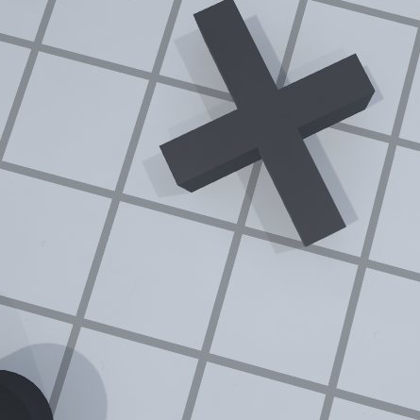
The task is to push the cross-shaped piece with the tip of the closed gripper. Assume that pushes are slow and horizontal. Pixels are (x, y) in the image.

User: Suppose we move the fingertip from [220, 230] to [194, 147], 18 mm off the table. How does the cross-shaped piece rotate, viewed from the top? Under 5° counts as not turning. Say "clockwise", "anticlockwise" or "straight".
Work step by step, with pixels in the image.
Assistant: In the image, it goes mostly up.
The center of mass is at [269, 126].
The push's line passes left of the center of mass.
Pushing up, left of the center of mass, turns it clockwise.
Answer: clockwise
